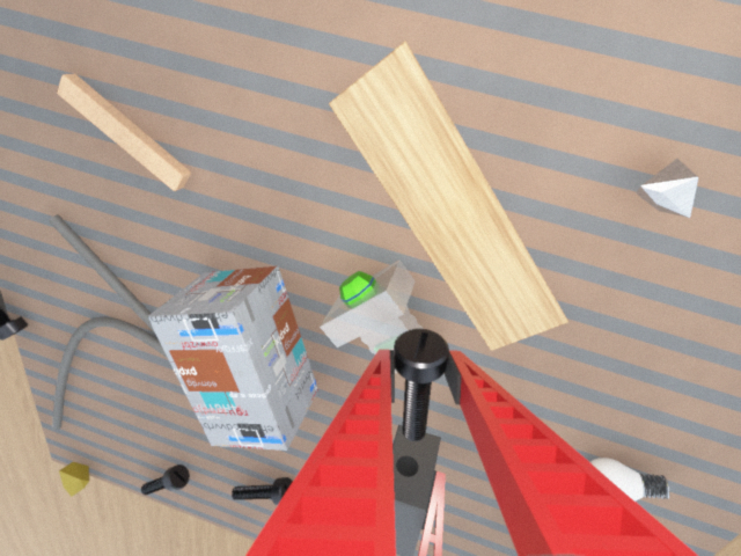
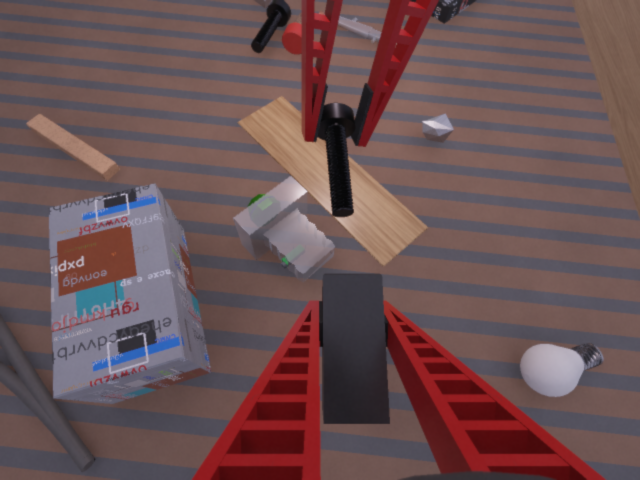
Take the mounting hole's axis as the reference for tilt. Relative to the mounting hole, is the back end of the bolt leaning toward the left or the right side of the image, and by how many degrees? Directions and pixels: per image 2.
Toward the left side, 4 degrees
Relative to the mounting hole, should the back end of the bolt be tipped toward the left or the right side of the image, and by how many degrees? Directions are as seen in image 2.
Toward the right side, 4 degrees
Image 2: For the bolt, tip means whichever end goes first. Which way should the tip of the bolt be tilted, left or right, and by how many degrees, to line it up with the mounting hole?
Left, 4 degrees
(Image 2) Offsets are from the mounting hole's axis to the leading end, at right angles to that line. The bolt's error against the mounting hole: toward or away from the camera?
Toward
